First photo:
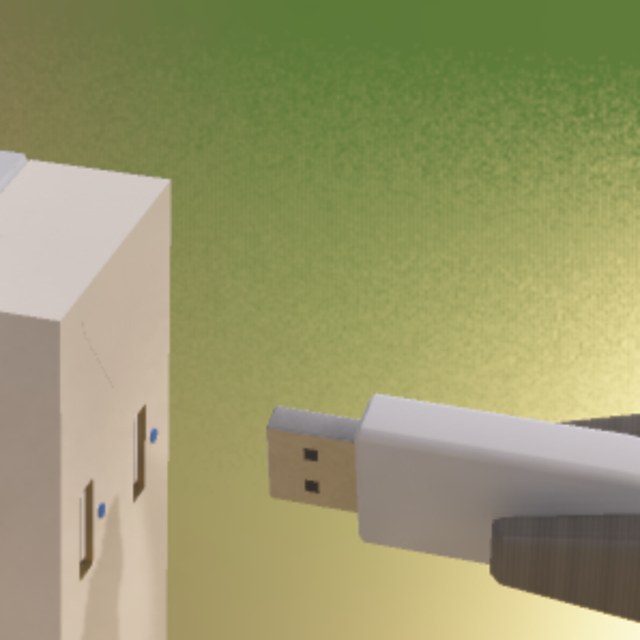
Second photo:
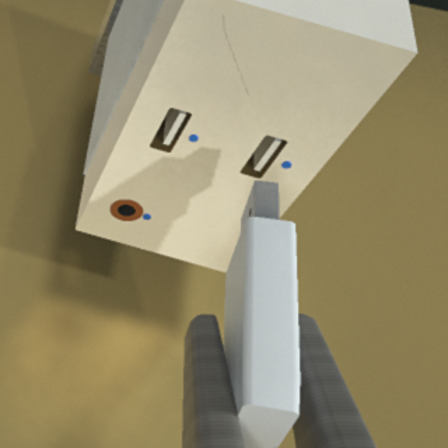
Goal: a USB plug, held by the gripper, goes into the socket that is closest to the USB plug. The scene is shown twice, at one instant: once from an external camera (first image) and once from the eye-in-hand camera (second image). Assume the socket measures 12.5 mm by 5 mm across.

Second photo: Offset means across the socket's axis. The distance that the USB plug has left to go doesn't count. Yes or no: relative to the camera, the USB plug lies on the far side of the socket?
No

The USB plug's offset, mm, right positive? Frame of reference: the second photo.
-0.7 mm

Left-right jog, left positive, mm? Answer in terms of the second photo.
-0.7 mm

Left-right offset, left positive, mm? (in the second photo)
0.7 mm

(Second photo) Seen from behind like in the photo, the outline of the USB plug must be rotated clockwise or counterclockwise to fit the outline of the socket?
clockwise

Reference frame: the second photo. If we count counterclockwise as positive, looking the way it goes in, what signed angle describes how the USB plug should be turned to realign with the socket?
-13°
